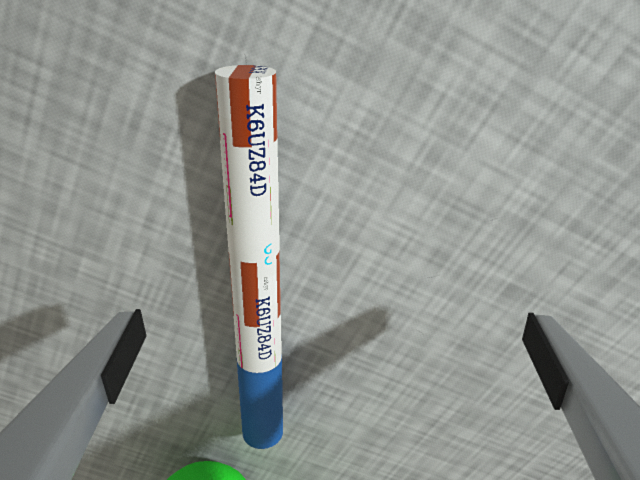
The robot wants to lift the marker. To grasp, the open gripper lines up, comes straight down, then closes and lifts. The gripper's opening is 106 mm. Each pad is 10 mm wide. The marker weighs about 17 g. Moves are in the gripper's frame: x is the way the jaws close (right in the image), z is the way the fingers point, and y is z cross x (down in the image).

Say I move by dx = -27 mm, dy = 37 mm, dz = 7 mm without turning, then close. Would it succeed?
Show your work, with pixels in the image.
Open fingertips: (89, 394) and (412, 398)
Their height above the table: 27 mm
Way in: clear.
Between the pads: nothing. They close 11 mm short of it.
Answer: No
